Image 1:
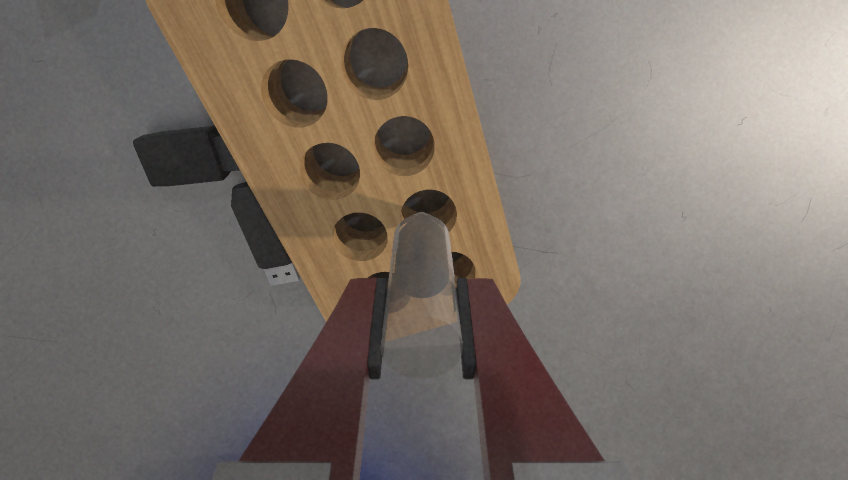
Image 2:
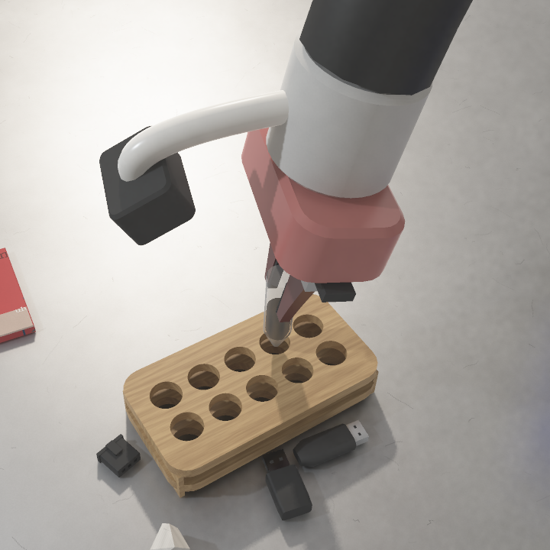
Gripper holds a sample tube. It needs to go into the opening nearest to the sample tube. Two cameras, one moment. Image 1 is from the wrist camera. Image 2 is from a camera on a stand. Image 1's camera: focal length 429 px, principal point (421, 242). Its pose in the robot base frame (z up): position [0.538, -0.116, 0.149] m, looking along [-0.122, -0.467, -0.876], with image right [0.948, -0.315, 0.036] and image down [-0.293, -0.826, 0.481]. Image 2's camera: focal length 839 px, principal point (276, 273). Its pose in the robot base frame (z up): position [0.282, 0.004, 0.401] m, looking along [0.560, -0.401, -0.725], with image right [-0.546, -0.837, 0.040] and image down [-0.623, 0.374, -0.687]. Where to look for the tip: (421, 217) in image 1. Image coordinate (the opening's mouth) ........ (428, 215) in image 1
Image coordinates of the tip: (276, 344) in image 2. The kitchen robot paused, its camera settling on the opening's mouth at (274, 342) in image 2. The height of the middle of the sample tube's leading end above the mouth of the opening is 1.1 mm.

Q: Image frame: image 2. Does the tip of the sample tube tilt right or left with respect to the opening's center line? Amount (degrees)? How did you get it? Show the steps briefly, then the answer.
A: Tip at (276, 344)
50 mm back along its center line: (280, 286)
If it were straight, that would be at (279, 284)
The difference has a component of 1.2 px right
At about 1.91 px/mm, that's 1.2 / 1.91 = 0.6 mm
Its rear end leans asin(0.6 / 50) = 1° that way, so its tip points left
So: Left, 1°
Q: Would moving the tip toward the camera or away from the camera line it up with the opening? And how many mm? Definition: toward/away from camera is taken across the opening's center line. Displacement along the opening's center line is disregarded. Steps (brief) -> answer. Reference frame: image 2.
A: Image 2: tip at (276, 344), opening at (274, 342)
Image 1: tip at (421, 217), opening at (428, 215)
Let g be the gap along the axis, d the offset away from image 2's camera, and s the offset to the right in image 2
s ≈ 0.8 mm
In image 2 it looks -1.0 mm out along the axis: 0.63 g + 0.78 d = -1.0
In image 1 it looks -2.3 mm across the axis (right is positive): 0.91 d - 0.41 s = -2.3
Solving: g = 1.1 mm, d = -2.2 mm
So: Away, 2.2 mm
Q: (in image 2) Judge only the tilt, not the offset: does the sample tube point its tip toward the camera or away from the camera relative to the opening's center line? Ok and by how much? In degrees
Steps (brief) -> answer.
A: If it were straight, the sample tube would be seen about 39° from end-on
It's seen about 37° from end-on
Its rear end leans 39 - 37 = 2° toward the camera, so its tip points away from the camera
So: Away, 2°
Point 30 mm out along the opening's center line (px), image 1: (434, 266)
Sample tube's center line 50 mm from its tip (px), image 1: (421, 320)
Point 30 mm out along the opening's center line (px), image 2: (276, 307)
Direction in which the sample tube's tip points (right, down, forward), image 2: [-0.05, 0.66, 0.75]
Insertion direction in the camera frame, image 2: [-0.04, 0.69, 0.73]
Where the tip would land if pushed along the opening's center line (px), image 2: (275, 345)
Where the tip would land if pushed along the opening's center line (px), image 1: (421, 216)
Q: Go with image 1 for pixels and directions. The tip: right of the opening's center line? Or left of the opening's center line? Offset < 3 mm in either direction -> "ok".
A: ok
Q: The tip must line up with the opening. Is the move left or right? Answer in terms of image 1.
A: Right
